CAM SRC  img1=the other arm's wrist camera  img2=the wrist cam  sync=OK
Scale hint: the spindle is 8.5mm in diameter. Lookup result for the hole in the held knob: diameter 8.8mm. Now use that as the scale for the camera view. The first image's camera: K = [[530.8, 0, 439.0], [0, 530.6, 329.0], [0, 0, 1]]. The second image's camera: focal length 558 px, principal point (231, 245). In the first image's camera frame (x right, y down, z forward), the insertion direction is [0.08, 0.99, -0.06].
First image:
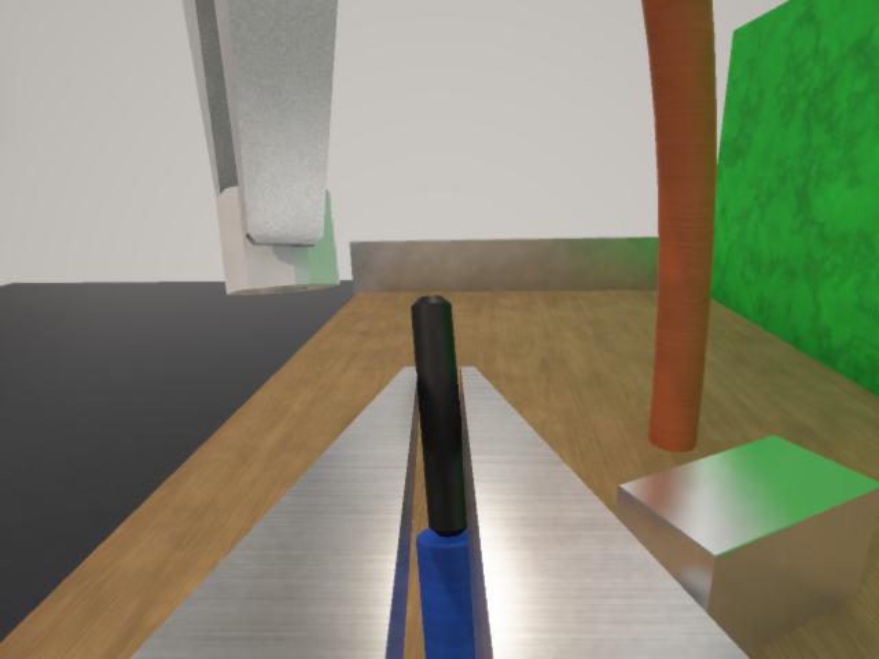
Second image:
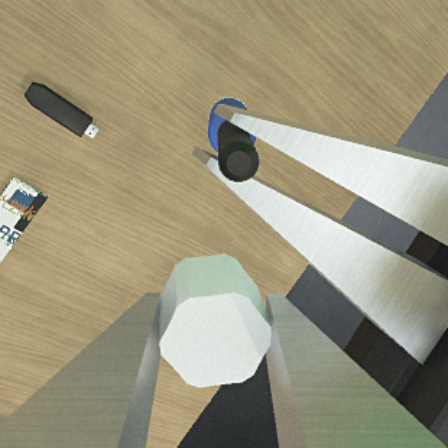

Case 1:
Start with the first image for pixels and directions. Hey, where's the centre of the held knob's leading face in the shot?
(284, 290)
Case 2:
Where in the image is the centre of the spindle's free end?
(430, 297)
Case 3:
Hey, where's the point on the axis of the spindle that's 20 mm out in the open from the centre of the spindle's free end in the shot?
(422, 203)
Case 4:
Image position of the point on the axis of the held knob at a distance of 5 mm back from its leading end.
(281, 264)
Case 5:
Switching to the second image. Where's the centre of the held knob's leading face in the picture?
(209, 296)
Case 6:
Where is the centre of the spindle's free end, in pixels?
(239, 163)
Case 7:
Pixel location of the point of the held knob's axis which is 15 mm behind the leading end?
(215, 332)
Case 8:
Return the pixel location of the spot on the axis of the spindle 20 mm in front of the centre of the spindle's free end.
(243, 184)
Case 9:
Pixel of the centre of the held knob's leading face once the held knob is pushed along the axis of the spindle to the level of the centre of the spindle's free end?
(209, 291)
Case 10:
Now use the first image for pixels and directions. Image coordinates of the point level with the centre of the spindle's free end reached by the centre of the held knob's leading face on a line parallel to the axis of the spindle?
(285, 304)
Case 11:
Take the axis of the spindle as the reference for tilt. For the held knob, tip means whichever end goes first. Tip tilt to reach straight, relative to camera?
6° toward the camera.
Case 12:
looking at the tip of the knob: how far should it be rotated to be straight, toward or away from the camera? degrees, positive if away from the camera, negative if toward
-6°
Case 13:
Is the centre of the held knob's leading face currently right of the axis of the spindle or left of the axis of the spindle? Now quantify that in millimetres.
Left, 28.7 mm
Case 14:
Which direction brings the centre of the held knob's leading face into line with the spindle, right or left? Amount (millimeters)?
Right, 28.7 mm
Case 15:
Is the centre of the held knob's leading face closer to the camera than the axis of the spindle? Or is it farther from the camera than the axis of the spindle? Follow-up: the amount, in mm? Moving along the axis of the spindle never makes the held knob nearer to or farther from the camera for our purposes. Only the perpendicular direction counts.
Closer, 4.3 mm
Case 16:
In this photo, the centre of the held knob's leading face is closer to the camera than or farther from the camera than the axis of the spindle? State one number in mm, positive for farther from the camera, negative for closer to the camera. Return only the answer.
-4.3
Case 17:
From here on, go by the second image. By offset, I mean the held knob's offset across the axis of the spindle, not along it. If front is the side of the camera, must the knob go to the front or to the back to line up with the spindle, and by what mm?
To the front, 28.1 mm.
